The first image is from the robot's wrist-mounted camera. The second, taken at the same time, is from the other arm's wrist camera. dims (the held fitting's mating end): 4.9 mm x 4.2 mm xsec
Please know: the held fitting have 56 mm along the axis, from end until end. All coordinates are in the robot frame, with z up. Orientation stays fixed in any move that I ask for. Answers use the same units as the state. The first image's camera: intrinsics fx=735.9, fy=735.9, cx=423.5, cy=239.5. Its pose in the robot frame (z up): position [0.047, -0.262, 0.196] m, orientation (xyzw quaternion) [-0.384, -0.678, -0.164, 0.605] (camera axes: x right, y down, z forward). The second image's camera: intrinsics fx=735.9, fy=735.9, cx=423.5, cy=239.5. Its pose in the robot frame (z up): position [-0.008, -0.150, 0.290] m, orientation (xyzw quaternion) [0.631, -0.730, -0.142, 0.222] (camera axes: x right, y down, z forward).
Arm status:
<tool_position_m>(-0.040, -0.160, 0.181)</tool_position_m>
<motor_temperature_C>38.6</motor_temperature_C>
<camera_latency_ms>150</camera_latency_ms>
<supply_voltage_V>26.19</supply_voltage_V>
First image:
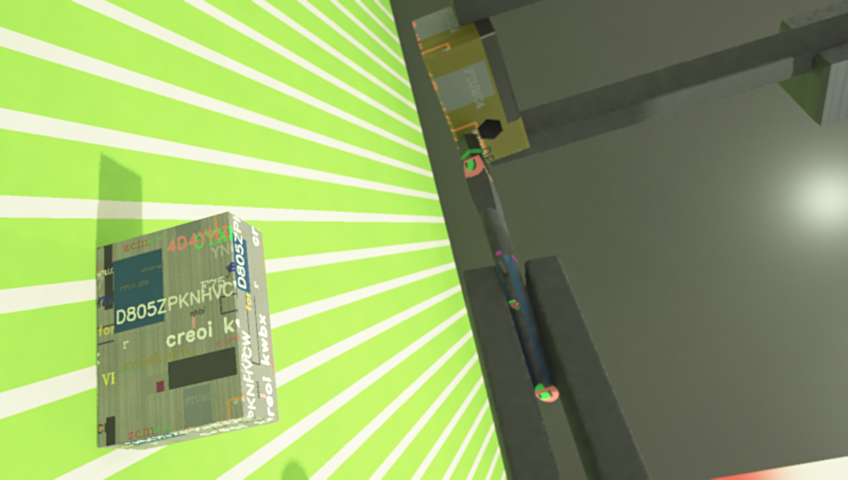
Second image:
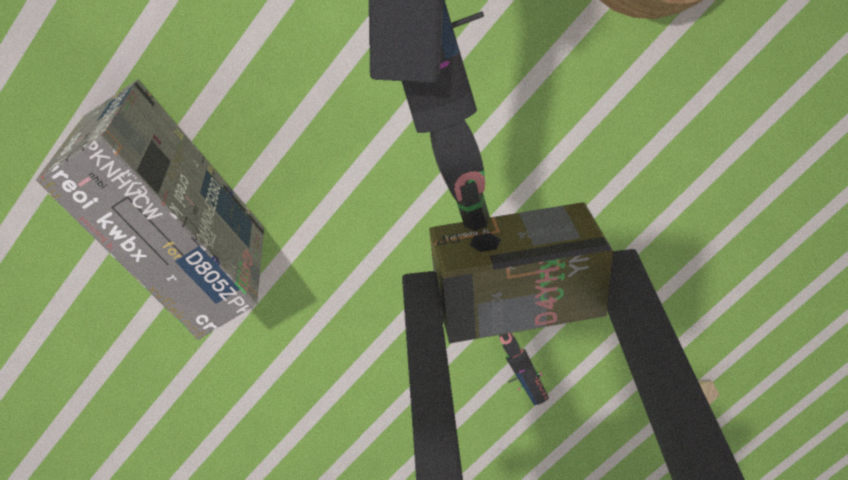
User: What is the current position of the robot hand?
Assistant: (-0.040, -0.160, 0.181)

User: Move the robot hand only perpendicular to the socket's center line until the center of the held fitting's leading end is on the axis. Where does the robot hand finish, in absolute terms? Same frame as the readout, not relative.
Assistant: (-0.041, -0.160, 0.186)
